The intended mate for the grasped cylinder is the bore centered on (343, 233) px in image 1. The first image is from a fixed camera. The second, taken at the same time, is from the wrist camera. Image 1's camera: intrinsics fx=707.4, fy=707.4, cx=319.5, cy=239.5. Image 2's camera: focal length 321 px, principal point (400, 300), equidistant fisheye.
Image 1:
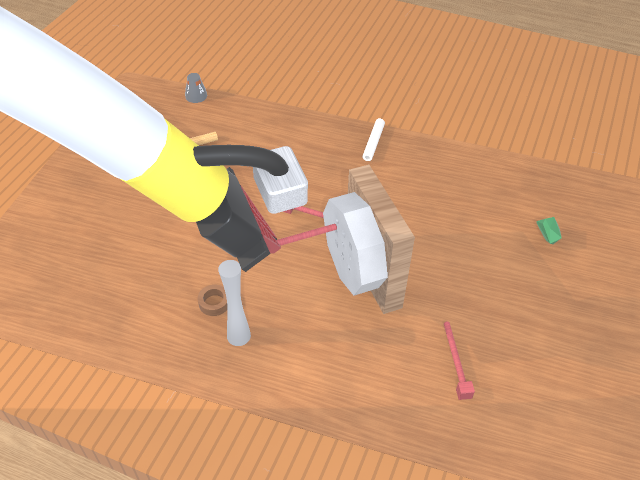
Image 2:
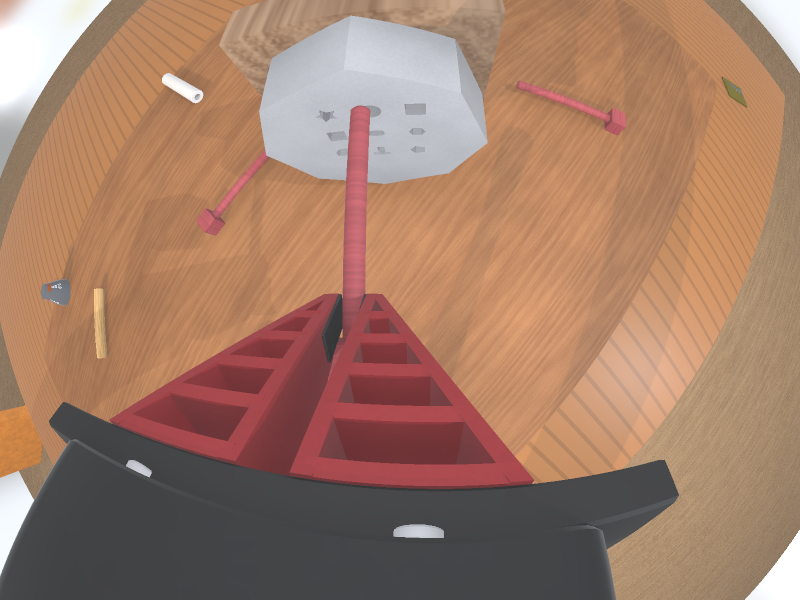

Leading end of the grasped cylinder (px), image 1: (336, 226)
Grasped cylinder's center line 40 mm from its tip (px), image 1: (290, 239)
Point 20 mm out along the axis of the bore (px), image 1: (321, 240)
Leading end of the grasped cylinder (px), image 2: (360, 109)
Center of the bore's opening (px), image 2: (369, 111)
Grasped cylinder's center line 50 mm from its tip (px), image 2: (353, 291)
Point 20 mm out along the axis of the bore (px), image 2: (367, 166)
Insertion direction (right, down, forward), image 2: [0.00, -1.00, 0.01]
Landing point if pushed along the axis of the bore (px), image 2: (361, 90)
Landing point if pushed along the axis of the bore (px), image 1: (344, 224)
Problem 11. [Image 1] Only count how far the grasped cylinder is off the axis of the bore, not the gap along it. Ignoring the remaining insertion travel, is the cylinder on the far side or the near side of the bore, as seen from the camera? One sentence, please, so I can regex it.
It is on the near side.
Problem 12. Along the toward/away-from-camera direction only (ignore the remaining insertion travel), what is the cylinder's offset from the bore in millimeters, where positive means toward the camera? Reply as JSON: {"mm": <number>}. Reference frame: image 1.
{"mm": 9}
